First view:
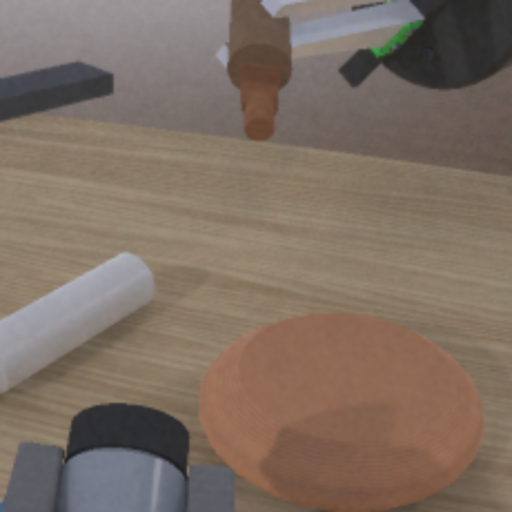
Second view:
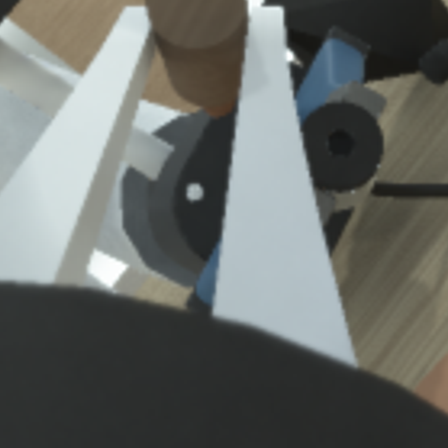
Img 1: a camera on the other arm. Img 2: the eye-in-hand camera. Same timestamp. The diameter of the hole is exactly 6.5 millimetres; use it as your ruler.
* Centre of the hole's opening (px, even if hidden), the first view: x=130, y=434
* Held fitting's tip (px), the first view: x=259, y=130
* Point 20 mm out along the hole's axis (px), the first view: x=142, y=339
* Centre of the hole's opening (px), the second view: x=340, y=143
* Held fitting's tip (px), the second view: x=217, y=100
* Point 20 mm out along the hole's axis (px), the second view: x=344, y=120
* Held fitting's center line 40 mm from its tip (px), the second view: x=201, y=26
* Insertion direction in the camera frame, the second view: [-0.01, 0.33, 0.95]
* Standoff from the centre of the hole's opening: 61 mm
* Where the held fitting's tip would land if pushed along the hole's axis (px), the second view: x=233, y=174
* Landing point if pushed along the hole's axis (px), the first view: x=254, y=389
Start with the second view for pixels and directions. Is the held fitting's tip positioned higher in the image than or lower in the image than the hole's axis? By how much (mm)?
Lower, 8 mm
